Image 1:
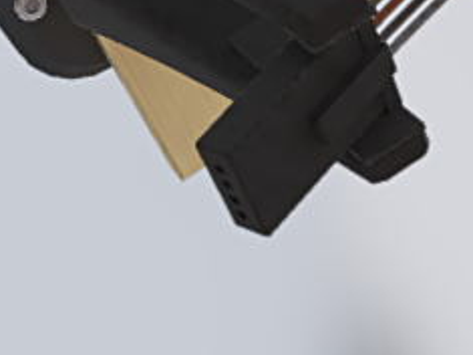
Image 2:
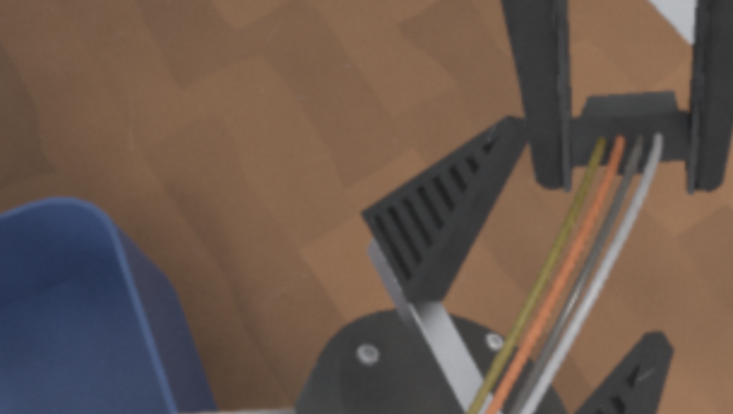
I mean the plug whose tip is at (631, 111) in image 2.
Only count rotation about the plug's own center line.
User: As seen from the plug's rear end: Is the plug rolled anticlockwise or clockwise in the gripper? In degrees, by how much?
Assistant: 5° anticlockwise
